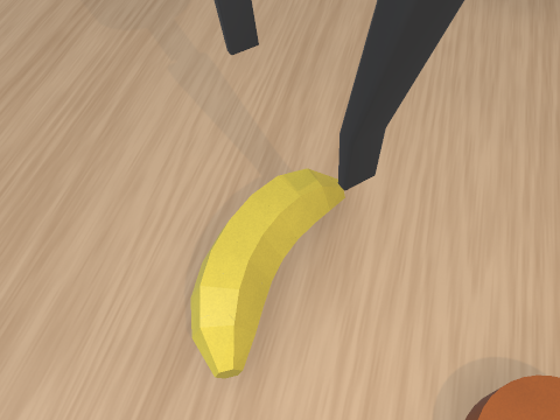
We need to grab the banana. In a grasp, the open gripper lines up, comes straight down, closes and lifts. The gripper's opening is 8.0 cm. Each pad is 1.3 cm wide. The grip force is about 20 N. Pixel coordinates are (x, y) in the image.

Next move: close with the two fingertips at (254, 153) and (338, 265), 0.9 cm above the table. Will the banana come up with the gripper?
Yes.
